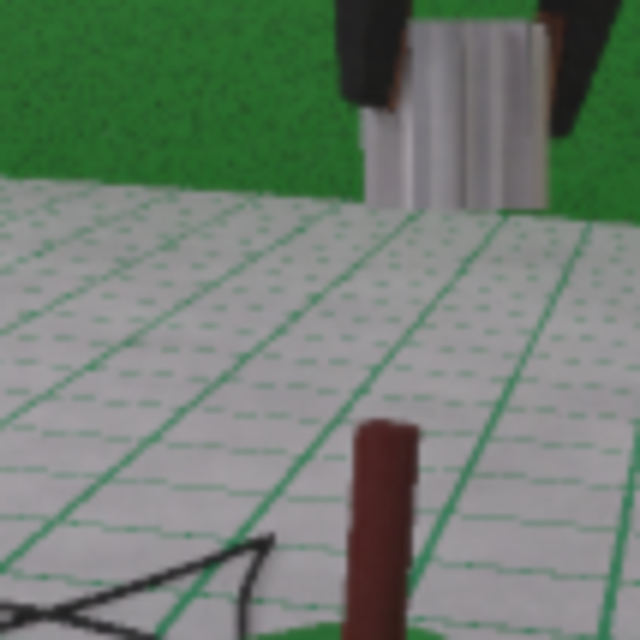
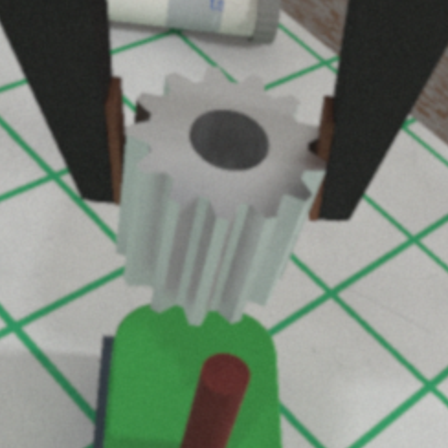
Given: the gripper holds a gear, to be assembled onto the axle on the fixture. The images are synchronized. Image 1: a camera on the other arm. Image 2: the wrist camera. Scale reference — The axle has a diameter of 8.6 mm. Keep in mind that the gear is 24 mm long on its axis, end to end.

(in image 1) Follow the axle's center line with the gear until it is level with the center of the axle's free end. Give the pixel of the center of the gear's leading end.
(441, 422)

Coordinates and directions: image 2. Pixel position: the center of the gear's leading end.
(201, 253)

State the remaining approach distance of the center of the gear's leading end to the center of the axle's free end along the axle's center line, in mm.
29 mm

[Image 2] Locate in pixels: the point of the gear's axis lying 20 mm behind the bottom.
(224, 160)

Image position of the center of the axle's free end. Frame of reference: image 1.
(387, 427)

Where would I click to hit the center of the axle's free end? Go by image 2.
(226, 373)

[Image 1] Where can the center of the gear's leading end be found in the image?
(456, 207)

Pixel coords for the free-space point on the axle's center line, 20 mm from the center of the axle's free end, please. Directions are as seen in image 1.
(397, 275)

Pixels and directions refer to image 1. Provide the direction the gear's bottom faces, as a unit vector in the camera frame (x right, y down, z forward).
[0.02, 0.98, 0.19]

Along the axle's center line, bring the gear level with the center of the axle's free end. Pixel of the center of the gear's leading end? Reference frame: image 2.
(176, 364)

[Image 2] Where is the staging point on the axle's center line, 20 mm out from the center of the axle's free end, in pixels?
(248, 302)

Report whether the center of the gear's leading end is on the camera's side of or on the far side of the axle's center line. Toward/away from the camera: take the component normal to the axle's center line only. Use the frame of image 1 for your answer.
far side

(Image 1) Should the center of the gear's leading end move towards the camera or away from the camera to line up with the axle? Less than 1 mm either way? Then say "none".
towards
